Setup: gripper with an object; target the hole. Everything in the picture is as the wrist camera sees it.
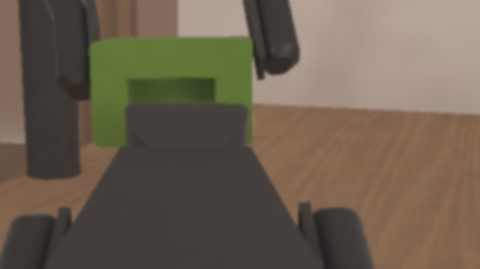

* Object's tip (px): (187, 106)
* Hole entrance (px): (171, 94)
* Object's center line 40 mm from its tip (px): (185, 237)
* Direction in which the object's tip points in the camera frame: [-0.01, -0.54, 0.84]
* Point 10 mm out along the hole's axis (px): (166, 100)

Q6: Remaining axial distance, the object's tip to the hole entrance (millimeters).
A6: Unclear when looking along the axis: about 1 to 18 mm. A side view would help.
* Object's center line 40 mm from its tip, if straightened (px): (164, 138)
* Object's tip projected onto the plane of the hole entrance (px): (189, 102)

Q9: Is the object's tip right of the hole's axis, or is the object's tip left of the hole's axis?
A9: Right

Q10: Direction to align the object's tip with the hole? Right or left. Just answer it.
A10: Left

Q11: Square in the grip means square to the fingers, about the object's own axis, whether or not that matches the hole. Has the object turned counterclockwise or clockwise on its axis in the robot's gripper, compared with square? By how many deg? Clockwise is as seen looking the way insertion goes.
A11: Clockwise, 2°

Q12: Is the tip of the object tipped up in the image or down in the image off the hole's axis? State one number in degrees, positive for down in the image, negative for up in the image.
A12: -20

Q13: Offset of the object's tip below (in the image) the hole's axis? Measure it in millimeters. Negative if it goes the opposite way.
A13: 1.4

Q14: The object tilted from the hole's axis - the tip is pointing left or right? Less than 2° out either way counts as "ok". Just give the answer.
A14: Left

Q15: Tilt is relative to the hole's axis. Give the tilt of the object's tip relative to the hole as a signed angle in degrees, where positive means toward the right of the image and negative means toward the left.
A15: -3°
